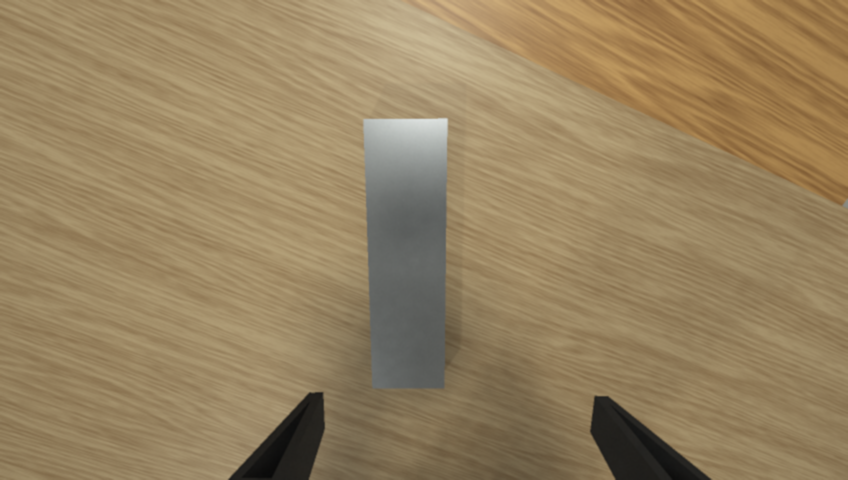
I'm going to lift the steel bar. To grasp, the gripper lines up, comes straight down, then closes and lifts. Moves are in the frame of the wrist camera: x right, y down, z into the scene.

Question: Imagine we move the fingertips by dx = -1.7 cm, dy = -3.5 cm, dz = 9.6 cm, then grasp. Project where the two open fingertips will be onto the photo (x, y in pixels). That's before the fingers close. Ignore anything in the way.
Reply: (338, 254) and (475, 257)

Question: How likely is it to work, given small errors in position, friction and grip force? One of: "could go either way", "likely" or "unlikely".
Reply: likely
